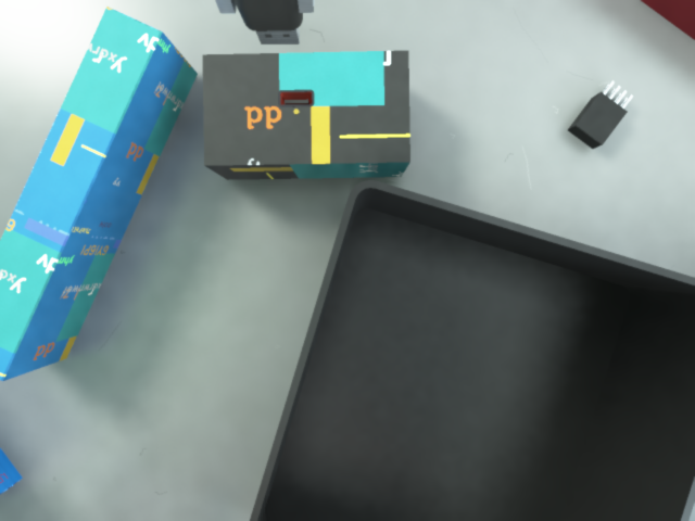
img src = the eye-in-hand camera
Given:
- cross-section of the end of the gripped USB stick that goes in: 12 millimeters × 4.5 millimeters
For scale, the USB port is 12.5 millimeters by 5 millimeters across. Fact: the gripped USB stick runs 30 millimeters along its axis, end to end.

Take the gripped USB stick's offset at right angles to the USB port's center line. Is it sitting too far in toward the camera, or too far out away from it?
Too far out away from it
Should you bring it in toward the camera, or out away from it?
In toward the camera
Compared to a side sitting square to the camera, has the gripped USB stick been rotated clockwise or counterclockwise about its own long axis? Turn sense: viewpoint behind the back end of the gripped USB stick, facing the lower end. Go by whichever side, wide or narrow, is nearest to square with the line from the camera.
Clockwise
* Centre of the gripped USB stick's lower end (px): [280, 37]
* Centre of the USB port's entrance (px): [296, 98]
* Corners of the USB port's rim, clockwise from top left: [280, 92], [311, 91], [312, 104], [280, 105]
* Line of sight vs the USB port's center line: 21 degrees
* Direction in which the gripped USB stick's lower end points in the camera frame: [0.01, -0.01, 1.00]
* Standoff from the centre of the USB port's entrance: 39 mm
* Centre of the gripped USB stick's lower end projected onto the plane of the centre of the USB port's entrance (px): [296, 86]
